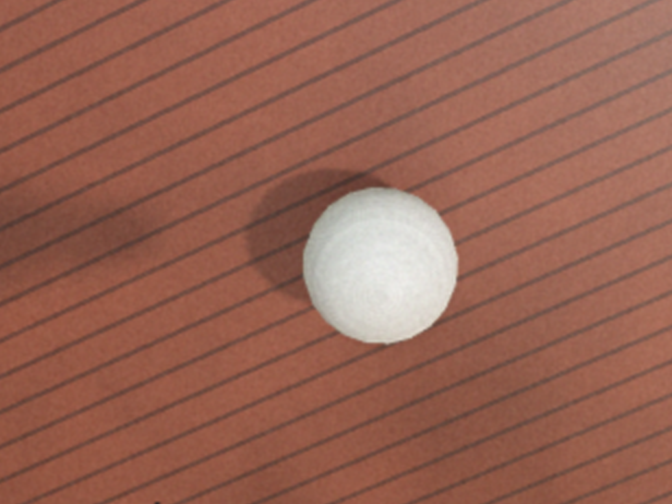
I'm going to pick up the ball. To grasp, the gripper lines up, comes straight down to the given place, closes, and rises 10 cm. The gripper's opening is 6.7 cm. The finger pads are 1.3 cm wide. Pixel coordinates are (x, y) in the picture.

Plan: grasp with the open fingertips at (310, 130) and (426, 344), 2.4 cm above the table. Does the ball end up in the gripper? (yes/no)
yes
